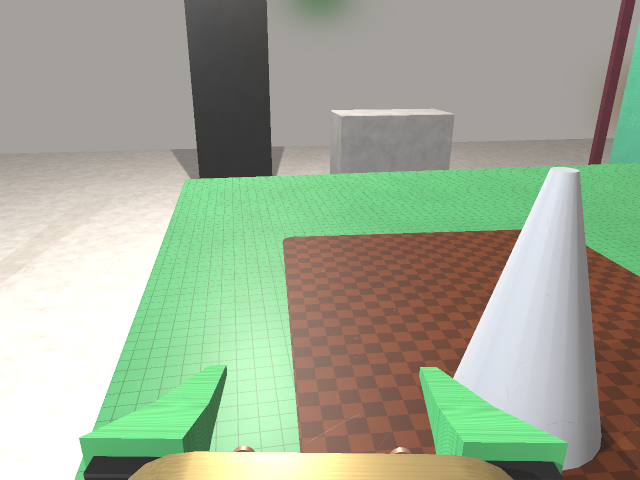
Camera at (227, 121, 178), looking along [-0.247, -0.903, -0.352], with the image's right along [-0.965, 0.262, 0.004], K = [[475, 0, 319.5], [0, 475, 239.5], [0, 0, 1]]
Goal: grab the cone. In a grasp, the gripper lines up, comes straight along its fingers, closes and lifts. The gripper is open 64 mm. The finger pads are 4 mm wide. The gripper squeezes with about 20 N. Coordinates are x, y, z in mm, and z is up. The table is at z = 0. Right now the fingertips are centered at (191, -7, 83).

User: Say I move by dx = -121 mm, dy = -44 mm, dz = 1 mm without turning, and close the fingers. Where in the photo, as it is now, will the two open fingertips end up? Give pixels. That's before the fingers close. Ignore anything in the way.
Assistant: (475, 273) and (610, 275)

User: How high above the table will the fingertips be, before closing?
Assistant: 84 mm

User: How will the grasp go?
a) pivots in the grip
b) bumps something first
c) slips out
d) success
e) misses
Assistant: d

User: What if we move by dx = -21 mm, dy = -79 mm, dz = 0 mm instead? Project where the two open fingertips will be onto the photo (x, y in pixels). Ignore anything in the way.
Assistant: (256, 268) and (386, 269)
